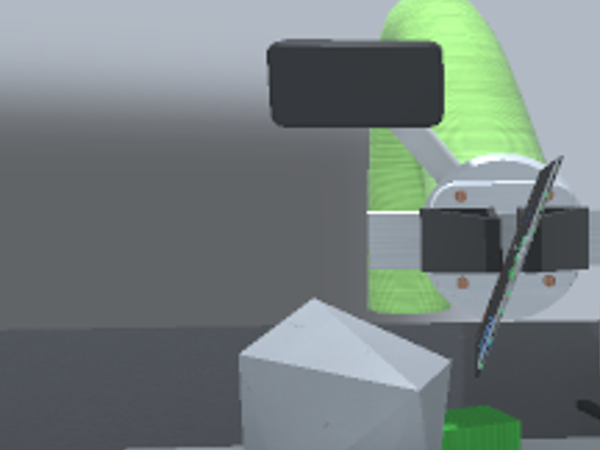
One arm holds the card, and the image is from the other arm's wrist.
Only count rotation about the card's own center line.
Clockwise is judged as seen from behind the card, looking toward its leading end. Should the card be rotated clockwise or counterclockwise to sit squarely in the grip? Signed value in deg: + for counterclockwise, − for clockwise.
-22.1

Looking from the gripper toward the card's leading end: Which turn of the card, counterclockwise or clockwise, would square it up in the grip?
clockwise

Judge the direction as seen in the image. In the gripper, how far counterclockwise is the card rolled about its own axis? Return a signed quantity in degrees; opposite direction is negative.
-22.1

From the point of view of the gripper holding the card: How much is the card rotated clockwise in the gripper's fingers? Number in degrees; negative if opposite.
-22.1
